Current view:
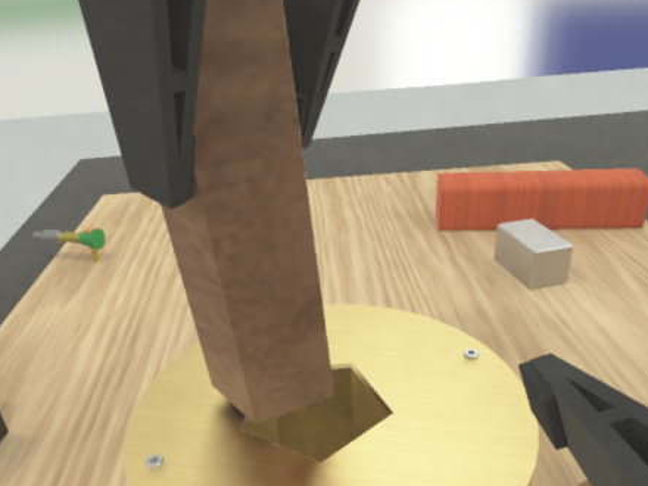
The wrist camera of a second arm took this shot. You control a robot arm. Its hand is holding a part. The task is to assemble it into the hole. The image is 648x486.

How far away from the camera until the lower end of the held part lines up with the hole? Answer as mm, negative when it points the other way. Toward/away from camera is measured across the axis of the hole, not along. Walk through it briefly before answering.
Lower end at x=278, y=380, hole at x=314, y=404
Gap along the axis ≈ 4.3 mm
Pushed straight in, it lands at x=280, y=391
Its miss has a component of 17.0 px away from the camera
Scale that way ≈ 2.14 px/mm
Offset = 17.0 / 2.14 = 7.9 mm
Answer: -7.9
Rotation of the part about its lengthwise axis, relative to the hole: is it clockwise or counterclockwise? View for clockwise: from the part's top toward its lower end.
clockwise
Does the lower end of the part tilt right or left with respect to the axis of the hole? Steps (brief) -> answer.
Lower end at x=278, y=380
50 mm back along its center line: x=248, y=228
If it were straight, that would be at x=259, y=223
The difference has a component of 11.5 px left
At about 3.97 px/mm, that's 11.5 / 3.97 = 2.9 mm
Its top leans asin(2.9 / 50) = 3° that way, so its lower end points right
Answer: right
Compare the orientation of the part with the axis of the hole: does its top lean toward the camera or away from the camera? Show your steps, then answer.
If it were straight, the part would be seen about 53° from end-on
It's seen about 51° from end-on
Its top leans 53 - 51 = 2° toward the camera, so its lower end points away from the camera
Answer: toward
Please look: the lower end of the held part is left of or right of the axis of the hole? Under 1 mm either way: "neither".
left
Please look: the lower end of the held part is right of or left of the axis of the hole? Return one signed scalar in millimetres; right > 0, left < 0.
-9.9
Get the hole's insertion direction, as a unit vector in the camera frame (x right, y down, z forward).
[0.05, 0.86, 0.51]
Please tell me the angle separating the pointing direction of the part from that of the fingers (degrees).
18 degrees
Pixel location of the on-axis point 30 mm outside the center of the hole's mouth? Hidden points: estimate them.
x=307, y=317
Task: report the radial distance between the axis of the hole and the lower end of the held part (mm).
12.6 mm
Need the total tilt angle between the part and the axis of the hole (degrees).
4 degrees
